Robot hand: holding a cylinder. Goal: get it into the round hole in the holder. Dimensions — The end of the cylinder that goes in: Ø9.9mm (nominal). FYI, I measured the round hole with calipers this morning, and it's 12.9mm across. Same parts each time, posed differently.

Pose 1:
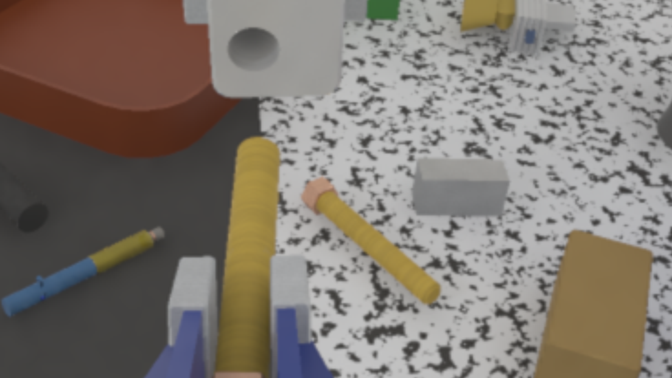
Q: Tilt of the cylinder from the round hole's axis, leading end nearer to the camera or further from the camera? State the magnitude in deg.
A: further, 0.4°
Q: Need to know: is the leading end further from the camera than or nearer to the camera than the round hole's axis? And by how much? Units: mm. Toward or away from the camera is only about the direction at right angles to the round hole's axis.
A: further, 11.1 mm
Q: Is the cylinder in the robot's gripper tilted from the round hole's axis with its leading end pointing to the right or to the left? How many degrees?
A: right, 2.9°
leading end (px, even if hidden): (259, 150)
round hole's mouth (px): (253, 49)
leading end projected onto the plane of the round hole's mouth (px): (259, 86)
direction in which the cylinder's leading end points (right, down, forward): [0.02, -0.63, 0.77]

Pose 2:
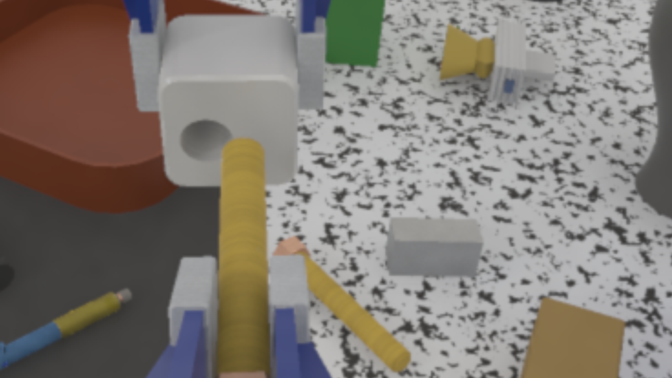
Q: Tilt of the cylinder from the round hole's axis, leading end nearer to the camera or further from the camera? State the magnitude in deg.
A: nearer, 0.3°
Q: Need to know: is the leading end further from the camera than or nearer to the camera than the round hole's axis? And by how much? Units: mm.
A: nearer, 3.6 mm
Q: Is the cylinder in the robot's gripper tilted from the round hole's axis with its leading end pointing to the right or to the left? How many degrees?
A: left, 0.8°
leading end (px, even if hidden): (243, 151)
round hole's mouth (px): (206, 141)
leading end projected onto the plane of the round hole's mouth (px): (243, 130)
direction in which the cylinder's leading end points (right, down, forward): [-0.04, -0.63, 0.77]

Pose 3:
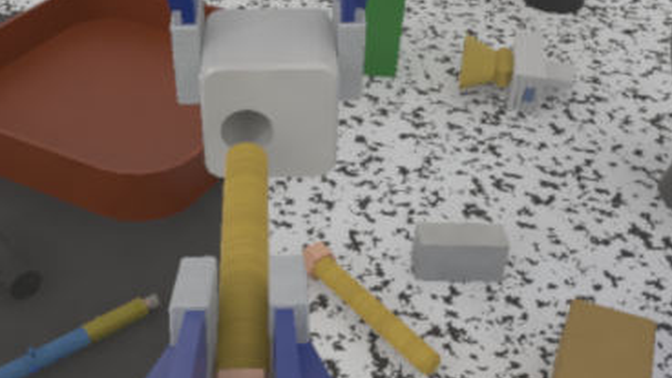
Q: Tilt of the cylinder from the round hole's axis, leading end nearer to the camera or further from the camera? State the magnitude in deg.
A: 0.0°
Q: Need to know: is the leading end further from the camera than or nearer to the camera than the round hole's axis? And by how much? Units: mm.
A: 0.0 mm
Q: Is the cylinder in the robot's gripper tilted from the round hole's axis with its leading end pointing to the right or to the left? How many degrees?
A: 0.0°
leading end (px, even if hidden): (246, 156)
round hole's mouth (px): (247, 131)
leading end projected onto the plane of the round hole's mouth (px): (247, 131)
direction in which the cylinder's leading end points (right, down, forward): [-0.03, -0.61, 0.79]

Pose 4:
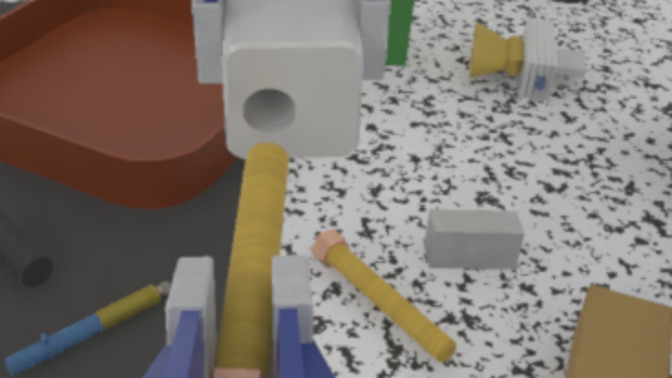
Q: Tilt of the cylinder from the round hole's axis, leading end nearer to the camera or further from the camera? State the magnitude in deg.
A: further, 0.1°
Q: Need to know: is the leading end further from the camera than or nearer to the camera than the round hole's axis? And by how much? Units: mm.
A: further, 5.4 mm
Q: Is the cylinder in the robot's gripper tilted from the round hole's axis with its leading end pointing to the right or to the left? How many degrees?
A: right, 4.8°
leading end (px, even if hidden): (268, 156)
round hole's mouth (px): (269, 111)
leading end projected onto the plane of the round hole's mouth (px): (267, 129)
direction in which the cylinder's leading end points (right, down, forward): [0.06, -0.61, 0.79]

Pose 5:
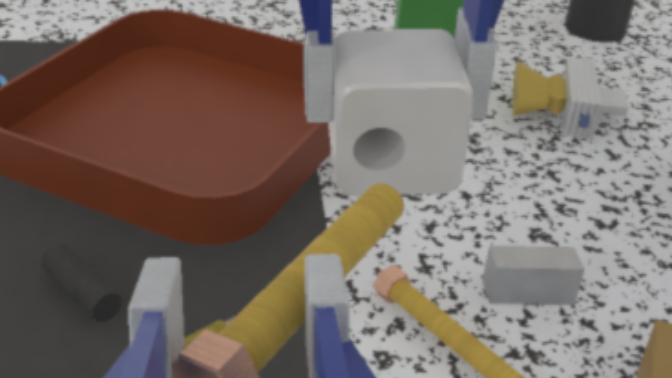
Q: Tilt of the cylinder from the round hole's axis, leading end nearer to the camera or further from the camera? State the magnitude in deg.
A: further, 15.4°
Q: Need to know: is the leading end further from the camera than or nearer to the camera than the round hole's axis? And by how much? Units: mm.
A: further, 2.0 mm
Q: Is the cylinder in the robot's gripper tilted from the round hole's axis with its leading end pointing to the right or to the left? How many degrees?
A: right, 29.0°
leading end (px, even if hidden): (386, 200)
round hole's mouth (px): (379, 149)
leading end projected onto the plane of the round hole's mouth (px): (378, 156)
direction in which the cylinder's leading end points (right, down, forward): [0.50, -0.39, 0.78]

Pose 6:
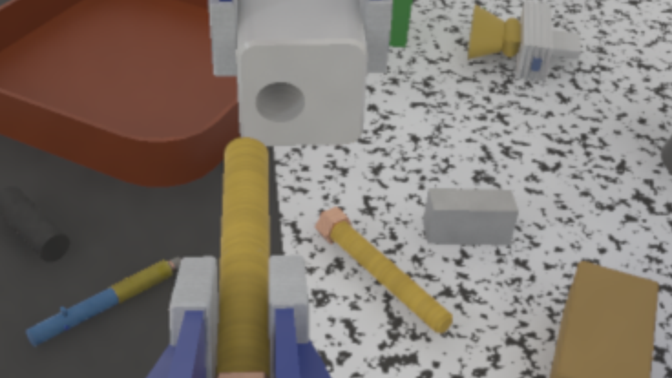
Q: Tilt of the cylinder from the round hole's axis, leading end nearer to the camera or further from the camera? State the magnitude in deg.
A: 0.0°
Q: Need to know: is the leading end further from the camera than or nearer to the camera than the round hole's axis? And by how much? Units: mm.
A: nearer, 5.1 mm
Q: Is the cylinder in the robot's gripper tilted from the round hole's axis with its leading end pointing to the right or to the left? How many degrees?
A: 0.0°
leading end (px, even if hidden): (246, 150)
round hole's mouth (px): (280, 102)
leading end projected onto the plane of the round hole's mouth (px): (247, 86)
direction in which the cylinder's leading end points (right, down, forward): [-0.03, -0.63, 0.77]
